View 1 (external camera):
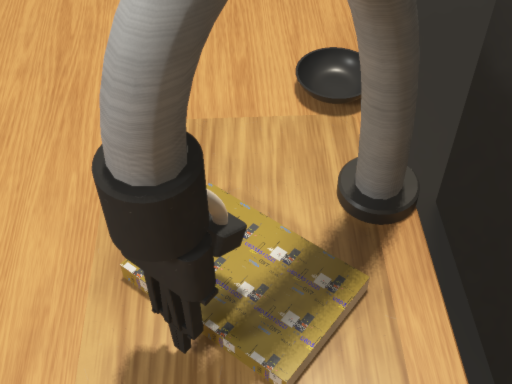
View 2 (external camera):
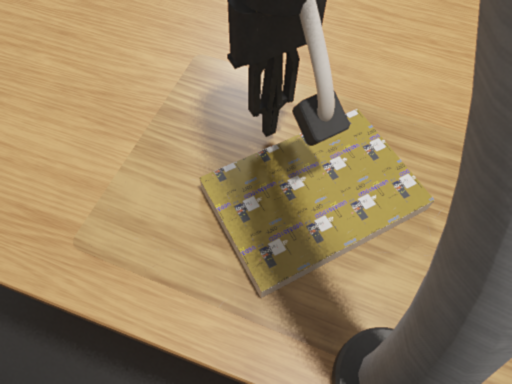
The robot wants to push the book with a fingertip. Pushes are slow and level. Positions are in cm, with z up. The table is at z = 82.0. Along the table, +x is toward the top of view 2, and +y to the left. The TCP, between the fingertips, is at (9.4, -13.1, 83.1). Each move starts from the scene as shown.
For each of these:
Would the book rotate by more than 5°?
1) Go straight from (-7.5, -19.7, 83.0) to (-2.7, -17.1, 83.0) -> Yes.
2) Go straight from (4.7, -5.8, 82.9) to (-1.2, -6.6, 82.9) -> Yes.
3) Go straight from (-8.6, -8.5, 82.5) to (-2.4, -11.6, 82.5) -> Yes.
